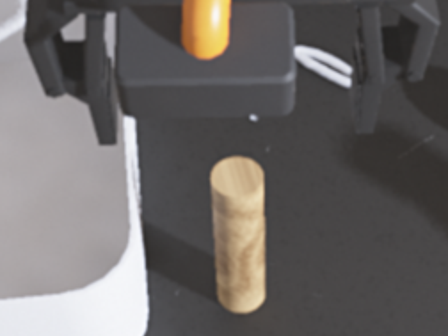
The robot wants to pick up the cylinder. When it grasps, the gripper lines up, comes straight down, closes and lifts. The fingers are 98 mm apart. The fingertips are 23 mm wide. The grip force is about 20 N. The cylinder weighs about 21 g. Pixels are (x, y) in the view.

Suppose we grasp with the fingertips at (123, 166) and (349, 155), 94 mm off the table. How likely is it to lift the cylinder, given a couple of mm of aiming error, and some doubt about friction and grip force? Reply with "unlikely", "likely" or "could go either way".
unlikely
